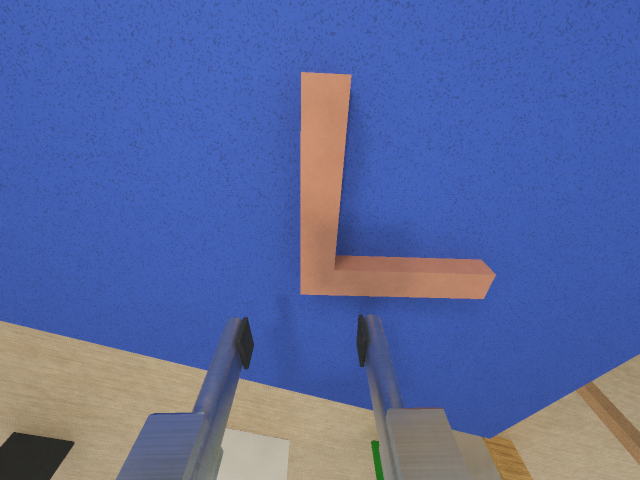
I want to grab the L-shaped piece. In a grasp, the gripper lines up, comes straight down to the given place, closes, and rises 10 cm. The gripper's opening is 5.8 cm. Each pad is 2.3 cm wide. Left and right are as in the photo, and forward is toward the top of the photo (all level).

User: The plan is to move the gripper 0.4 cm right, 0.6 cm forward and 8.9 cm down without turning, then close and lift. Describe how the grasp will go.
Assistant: It's held firmly, and lifts cleanly.

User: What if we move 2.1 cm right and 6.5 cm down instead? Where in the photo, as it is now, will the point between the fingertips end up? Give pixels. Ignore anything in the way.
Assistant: [334, 260]

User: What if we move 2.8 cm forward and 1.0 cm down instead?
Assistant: [303, 278]

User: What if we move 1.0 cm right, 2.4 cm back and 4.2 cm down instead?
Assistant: [321, 306]

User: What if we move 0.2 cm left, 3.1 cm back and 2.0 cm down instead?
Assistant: [304, 336]

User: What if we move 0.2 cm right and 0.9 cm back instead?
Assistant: [308, 341]

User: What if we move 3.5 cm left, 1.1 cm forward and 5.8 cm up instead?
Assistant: [188, 451]

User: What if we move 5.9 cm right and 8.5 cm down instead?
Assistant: [379, 246]
